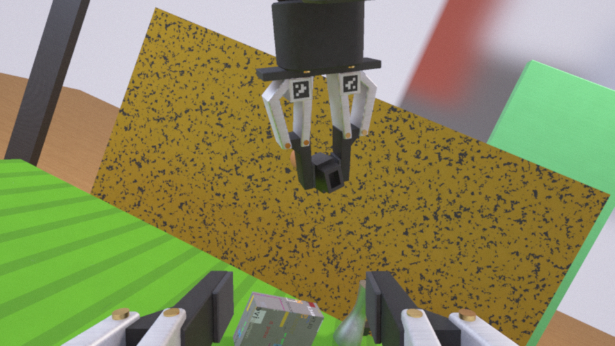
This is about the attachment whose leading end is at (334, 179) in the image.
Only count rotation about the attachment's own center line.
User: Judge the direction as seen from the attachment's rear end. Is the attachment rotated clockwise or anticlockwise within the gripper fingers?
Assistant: Clockwise
